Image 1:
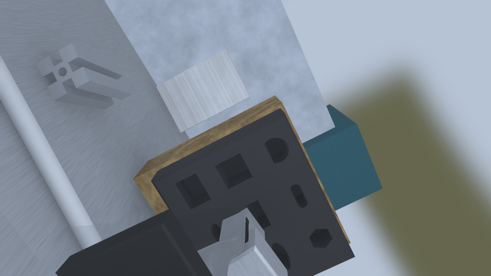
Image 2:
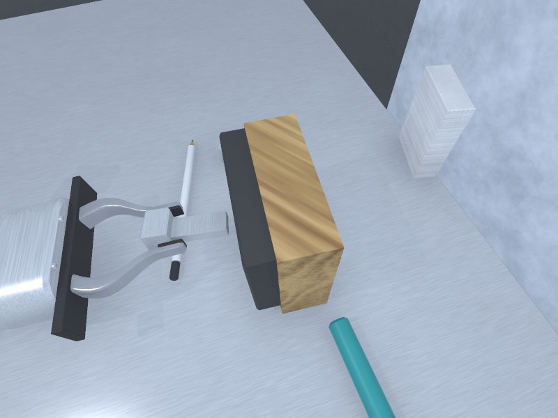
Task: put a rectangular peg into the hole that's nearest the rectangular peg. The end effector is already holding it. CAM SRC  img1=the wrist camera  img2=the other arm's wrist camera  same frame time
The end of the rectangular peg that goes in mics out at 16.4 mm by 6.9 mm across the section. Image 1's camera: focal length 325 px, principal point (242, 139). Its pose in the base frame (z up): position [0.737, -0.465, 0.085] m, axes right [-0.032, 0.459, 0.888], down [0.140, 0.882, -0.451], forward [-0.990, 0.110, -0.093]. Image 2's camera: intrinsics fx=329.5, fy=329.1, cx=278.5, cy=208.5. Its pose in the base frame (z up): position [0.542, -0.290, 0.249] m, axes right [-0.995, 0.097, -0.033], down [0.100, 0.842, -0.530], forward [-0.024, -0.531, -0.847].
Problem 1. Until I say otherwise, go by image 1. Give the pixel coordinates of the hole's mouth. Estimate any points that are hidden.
(258, 215)

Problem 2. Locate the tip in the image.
(250, 222)

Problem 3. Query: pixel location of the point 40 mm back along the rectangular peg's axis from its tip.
(248, 264)

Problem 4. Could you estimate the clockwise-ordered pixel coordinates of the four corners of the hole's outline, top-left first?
(245, 206), (257, 200), (271, 224), (259, 230)

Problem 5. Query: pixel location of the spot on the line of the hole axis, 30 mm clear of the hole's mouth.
(263, 246)

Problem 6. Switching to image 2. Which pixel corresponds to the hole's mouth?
(237, 219)

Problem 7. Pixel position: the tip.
(227, 223)

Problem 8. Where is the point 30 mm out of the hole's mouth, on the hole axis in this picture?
(192, 229)

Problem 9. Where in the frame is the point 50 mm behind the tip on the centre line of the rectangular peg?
(155, 233)

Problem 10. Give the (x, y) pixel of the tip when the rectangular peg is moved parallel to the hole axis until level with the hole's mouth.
(237, 220)

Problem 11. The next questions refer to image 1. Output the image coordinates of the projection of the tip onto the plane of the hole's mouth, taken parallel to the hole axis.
(249, 216)

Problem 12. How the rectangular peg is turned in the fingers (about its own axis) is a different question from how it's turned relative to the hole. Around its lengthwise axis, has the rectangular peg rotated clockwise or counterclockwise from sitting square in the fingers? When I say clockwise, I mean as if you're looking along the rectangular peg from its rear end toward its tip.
Counterclockwise

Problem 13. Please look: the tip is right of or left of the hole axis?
Left

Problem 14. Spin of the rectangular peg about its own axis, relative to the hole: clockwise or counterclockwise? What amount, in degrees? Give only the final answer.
Counterclockwise, 7.9°

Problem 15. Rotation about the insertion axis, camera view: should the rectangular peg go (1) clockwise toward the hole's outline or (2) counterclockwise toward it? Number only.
1

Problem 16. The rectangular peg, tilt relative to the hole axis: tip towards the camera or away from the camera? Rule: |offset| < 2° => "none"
Away

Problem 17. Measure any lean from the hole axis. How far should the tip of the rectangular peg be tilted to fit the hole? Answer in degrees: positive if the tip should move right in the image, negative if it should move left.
-3.6°

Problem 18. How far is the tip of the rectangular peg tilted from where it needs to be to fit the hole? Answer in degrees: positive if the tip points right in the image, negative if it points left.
+3.6°

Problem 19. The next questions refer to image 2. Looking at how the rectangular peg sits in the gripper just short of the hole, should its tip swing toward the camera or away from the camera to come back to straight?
Its tip should swing 4.4° away from the camera.

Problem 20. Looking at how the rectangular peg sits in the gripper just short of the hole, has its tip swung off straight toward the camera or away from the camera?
Its tip has swung 4.4° toward the camera.
